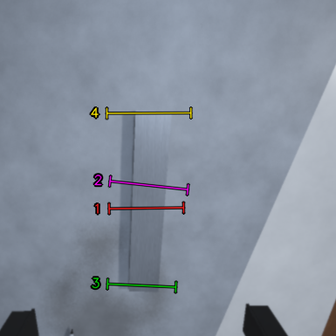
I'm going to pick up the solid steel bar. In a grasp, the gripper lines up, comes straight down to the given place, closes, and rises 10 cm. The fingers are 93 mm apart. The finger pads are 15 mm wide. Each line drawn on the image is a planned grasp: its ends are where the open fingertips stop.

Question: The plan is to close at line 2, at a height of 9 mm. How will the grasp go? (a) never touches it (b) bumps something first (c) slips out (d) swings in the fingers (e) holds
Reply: d
